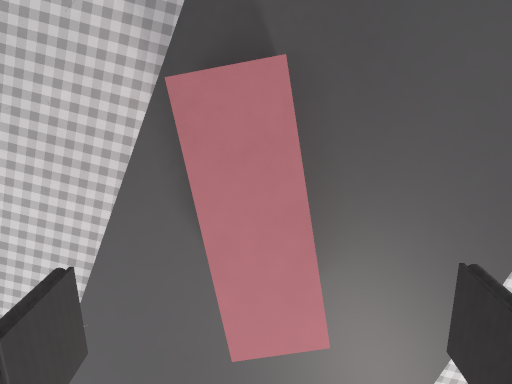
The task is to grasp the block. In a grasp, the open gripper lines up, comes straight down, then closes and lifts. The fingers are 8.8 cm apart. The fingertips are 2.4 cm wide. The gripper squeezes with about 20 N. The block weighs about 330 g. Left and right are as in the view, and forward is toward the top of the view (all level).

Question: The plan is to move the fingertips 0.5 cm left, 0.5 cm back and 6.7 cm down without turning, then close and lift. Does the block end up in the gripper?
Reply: No.

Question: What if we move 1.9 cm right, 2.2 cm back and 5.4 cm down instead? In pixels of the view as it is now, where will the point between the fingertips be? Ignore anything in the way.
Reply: (312, 279)
